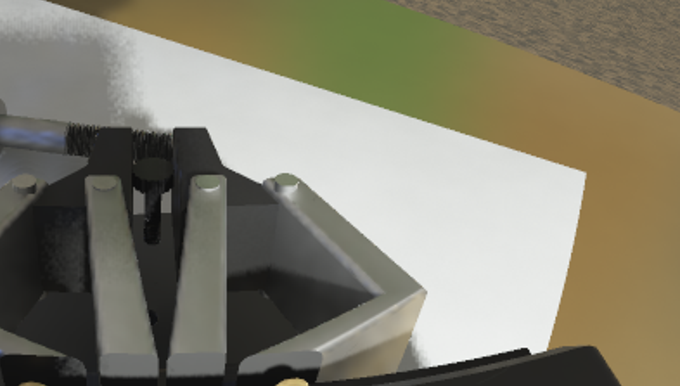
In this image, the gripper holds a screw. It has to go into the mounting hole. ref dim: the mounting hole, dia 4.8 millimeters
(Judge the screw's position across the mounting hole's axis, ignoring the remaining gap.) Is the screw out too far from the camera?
Yes
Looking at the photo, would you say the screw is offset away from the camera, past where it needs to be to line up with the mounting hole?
Yes
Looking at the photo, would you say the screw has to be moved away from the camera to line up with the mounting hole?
No
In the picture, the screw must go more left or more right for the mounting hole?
More left
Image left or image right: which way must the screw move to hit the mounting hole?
Image left
